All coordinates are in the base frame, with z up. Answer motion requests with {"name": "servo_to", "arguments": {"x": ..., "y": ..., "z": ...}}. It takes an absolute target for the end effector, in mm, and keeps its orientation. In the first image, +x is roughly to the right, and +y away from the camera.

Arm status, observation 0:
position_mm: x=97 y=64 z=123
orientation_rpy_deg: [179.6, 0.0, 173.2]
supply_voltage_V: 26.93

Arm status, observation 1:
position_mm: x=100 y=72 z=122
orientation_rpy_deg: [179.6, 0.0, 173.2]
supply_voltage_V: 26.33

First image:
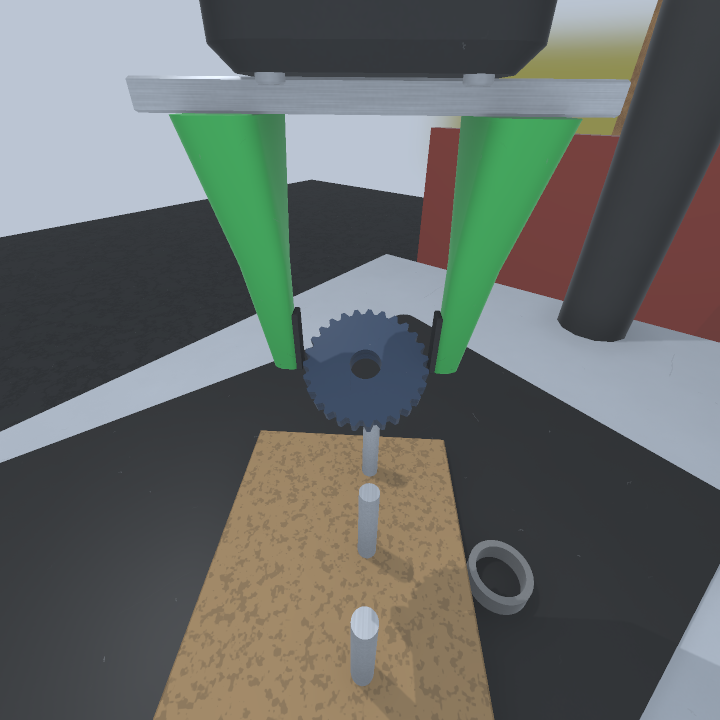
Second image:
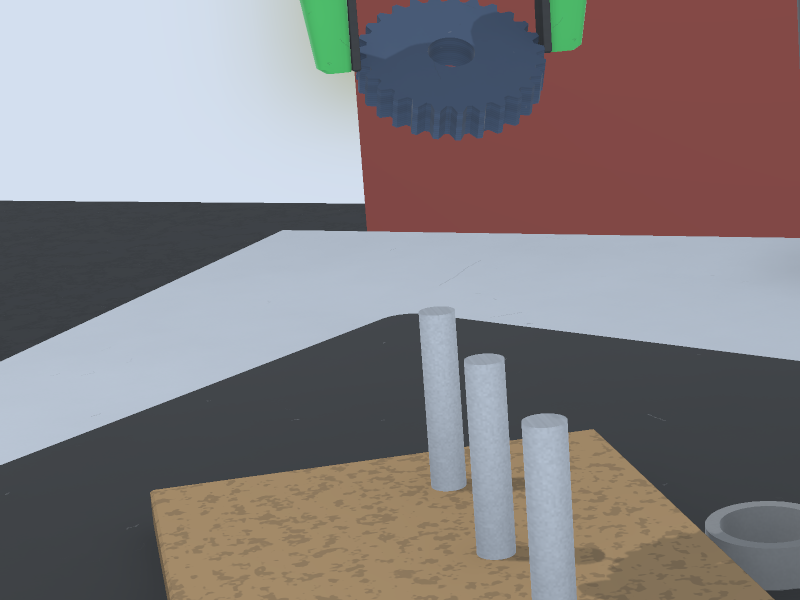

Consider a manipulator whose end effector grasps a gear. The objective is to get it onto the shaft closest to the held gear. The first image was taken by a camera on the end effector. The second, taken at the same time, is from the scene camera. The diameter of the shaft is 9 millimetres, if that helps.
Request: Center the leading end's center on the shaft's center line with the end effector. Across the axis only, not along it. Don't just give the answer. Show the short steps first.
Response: Now at x=100 y=72 z=122
Move by x=3 y=-3 z=0
x: 100 + 3 = 103
y: 72 - 3 = 69
z: 122 + 0 = 122
=> {"name": "servo_to", "arguments": {"x": 103, "y": 69, "z": 122}}
